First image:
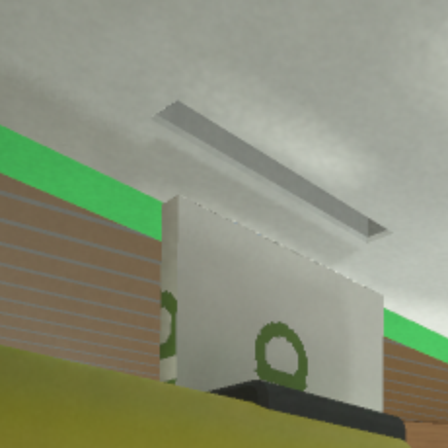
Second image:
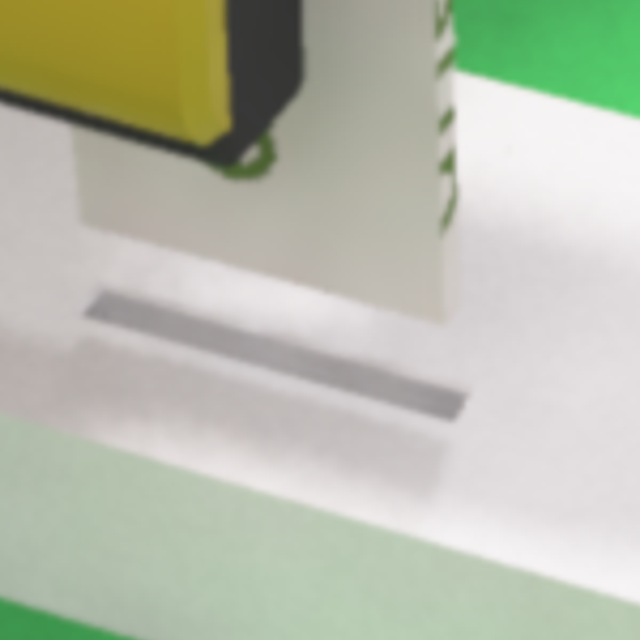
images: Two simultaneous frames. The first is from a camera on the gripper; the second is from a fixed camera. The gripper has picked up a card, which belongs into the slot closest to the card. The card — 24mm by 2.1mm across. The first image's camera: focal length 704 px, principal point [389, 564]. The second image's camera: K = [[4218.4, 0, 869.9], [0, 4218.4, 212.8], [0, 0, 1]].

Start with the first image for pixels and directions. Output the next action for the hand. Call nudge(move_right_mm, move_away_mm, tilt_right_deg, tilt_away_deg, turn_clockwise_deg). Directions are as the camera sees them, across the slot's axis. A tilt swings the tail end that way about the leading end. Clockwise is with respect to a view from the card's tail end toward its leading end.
nudge(0.0, 0.1, 0, 0, 0)
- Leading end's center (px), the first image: [288, 254]
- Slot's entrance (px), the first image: [288, 184]
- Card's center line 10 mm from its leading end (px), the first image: [287, 367]
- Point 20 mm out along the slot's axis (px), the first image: [286, 409]
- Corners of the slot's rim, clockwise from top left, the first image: [156, 119], [178, 104], [388, 232], [367, 240]
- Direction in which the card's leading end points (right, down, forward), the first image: [0.01, -1.00, 0.01]
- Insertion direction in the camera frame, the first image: [0.01, -1.00, 0.01]
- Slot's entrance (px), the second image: [274, 350]
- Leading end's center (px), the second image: [269, 267]
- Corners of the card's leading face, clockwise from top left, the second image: [98, 207], [461, 308], [445, 329], [80, 226]
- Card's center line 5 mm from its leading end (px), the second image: [264, 200]
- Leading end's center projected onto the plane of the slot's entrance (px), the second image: [274, 349]
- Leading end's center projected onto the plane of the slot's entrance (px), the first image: [289, 183]
